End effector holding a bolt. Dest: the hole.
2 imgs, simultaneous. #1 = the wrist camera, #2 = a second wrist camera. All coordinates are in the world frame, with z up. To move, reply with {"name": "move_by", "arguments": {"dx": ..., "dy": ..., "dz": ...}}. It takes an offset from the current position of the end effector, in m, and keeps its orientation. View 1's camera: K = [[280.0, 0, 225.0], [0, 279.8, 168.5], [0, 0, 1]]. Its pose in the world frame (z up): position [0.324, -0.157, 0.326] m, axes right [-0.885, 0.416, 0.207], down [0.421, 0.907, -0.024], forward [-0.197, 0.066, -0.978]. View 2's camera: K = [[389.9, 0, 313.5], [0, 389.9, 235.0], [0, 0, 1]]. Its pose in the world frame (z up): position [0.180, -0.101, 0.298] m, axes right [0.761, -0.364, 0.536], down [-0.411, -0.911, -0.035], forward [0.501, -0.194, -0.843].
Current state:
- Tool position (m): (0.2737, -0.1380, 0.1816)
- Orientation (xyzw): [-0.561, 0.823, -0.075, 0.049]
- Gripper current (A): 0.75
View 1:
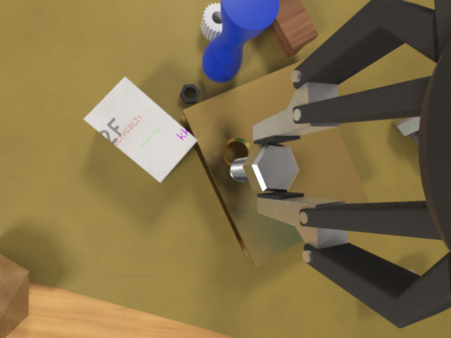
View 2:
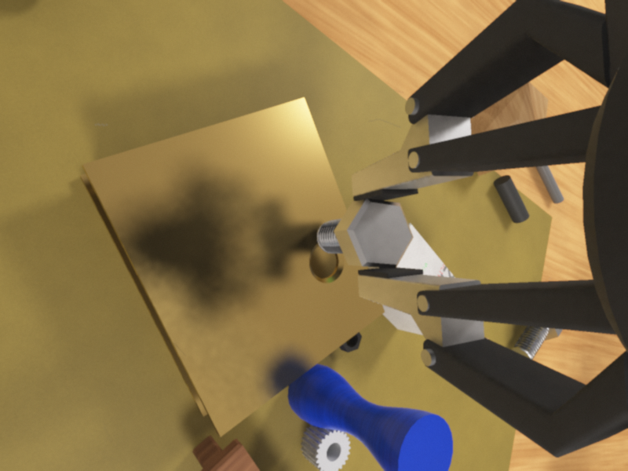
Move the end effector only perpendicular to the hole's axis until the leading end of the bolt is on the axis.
{"name": "move_by", "arguments": {"dx": -0.0045, "dy": -0.0110, "dz": 0.0000}}

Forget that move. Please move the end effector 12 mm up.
{"name": "move_by", "arguments": {"dx": 0.0000, "dy": 0.0000, "dz": 0.0120}}
